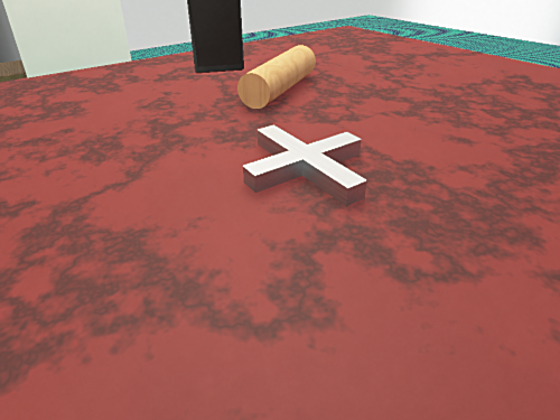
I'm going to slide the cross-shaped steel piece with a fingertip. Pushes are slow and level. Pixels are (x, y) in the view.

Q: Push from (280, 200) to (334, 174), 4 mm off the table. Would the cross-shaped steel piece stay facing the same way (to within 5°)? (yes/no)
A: no
